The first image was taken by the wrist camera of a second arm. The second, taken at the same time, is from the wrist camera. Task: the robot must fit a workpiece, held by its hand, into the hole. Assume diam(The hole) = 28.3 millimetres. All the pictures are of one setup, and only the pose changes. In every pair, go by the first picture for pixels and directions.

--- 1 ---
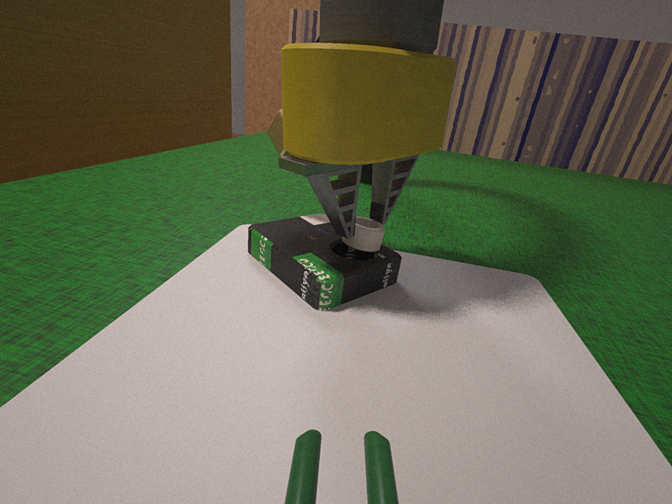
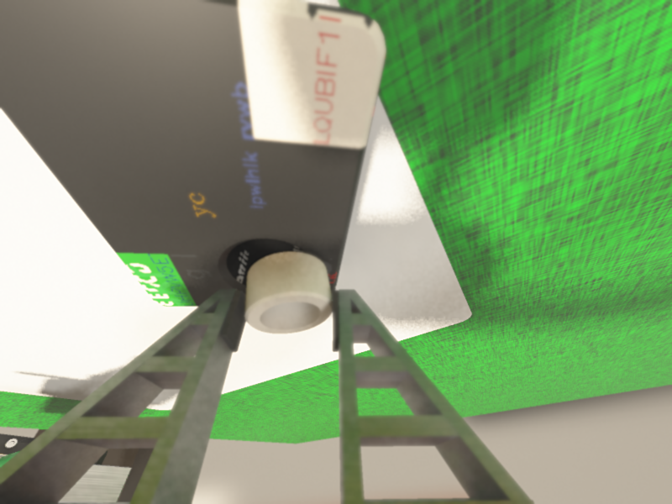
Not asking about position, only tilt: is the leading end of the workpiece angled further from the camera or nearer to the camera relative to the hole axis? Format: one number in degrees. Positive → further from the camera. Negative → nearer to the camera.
-3
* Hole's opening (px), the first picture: (354, 248)
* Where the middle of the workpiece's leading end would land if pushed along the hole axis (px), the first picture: (360, 246)

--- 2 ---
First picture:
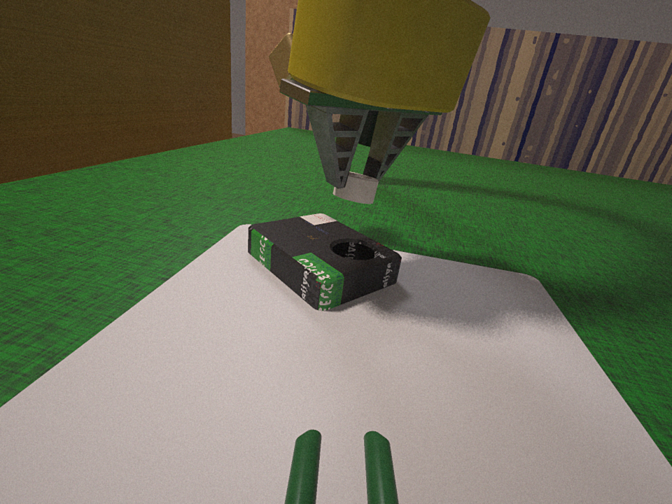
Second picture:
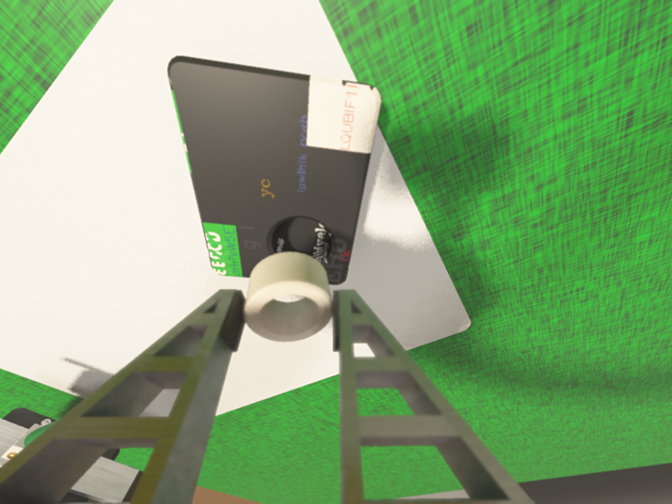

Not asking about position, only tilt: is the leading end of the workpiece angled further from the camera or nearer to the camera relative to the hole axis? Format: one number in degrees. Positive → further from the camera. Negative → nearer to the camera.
-7
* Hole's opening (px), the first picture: (354, 248)
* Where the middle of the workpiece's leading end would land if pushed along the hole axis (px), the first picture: (346, 244)

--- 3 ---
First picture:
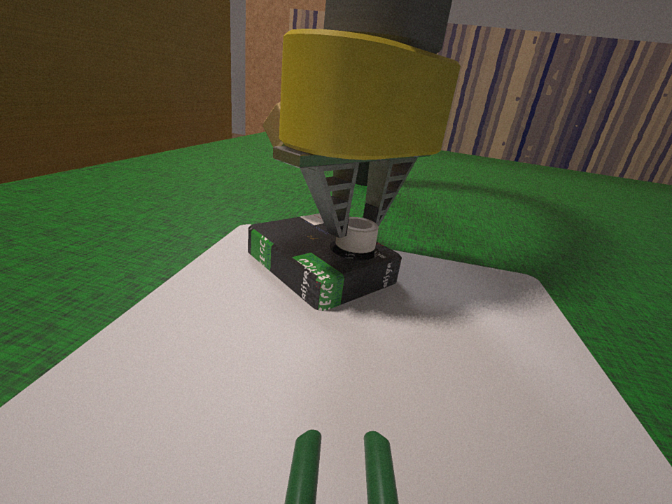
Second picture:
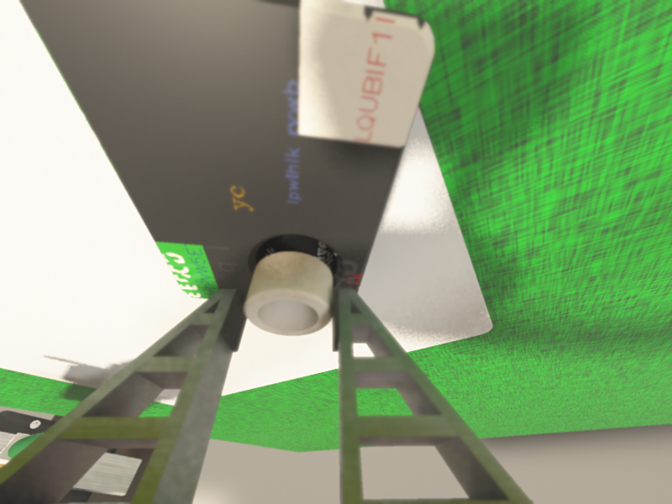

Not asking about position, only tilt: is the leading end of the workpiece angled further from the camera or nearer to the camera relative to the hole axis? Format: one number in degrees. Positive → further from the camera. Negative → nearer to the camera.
0
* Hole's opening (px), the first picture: (354, 248)
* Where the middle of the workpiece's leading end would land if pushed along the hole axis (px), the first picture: (354, 249)

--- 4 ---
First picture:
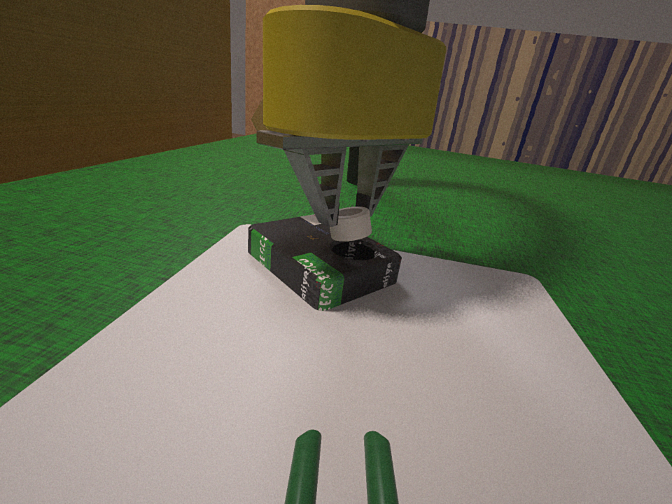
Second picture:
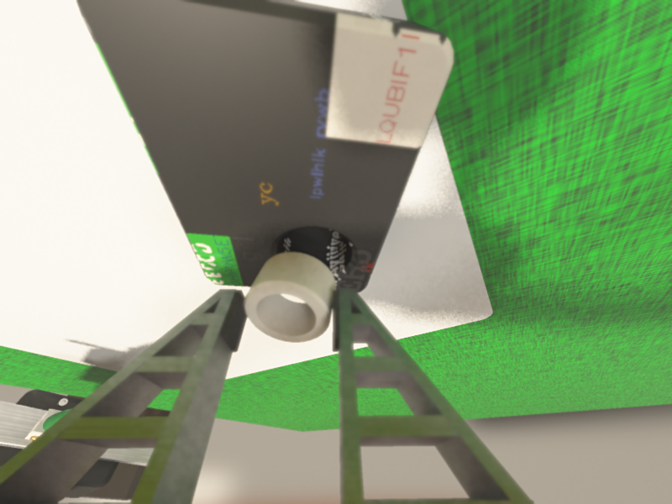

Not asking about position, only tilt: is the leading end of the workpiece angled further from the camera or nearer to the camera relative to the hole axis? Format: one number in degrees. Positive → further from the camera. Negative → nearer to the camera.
-3
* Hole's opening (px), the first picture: (354, 248)
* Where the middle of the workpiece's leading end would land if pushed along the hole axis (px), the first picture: (349, 250)

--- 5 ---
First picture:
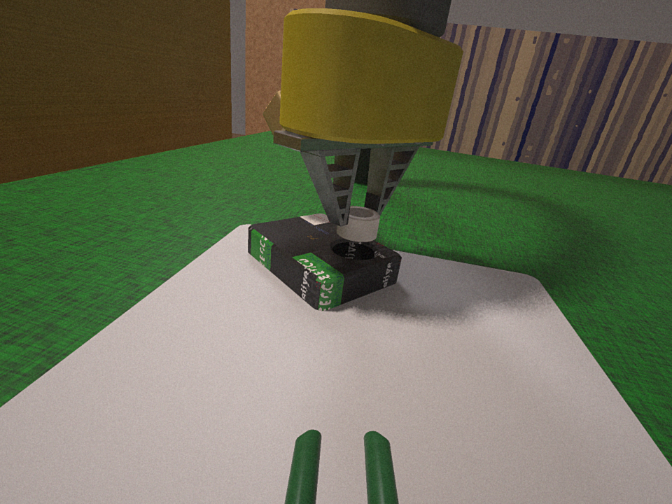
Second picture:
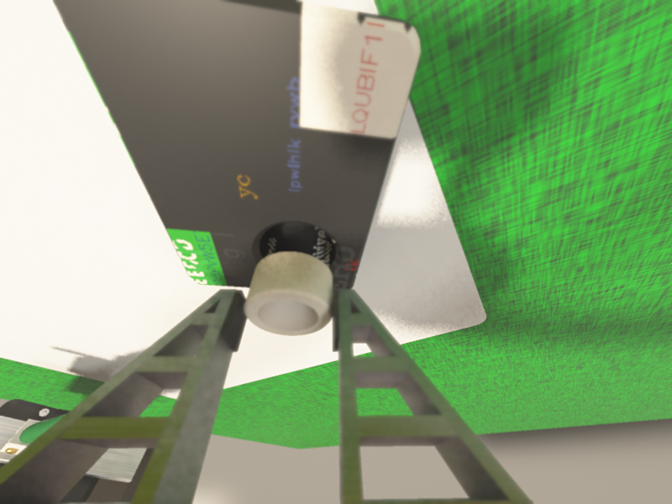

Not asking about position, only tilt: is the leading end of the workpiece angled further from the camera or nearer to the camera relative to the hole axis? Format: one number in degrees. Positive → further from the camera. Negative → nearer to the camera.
0
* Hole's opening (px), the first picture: (354, 248)
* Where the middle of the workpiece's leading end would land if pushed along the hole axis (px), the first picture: (354, 248)
